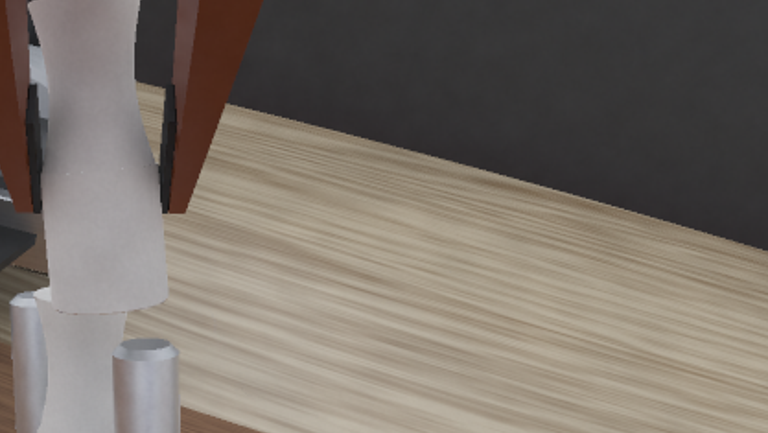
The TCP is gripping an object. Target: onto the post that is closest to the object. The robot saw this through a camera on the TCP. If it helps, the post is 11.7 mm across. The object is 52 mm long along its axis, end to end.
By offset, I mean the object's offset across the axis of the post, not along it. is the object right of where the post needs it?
no
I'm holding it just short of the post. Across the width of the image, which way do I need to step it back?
To the right.
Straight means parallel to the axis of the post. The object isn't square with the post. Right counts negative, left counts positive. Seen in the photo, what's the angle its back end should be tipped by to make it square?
-4°
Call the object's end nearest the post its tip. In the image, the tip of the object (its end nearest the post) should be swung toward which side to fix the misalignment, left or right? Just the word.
left
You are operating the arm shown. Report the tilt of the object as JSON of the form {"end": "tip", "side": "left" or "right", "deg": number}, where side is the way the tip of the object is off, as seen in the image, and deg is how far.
{"end": "tip", "side": "right", "deg": 4}
